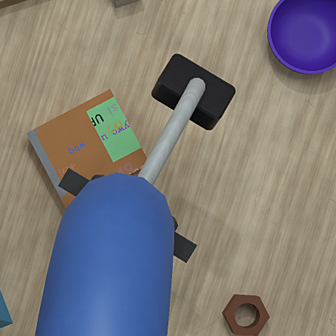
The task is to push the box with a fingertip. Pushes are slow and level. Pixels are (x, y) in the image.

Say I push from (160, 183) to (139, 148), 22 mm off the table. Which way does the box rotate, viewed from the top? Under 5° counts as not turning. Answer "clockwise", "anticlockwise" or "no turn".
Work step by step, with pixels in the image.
In the image, it goes mostly up.
The center of mass is at (88, 150).
The push's line passes right of the center of mass.
Pushing up, right of the center of mass, turns it counterclockwise.
Answer: anticlockwise
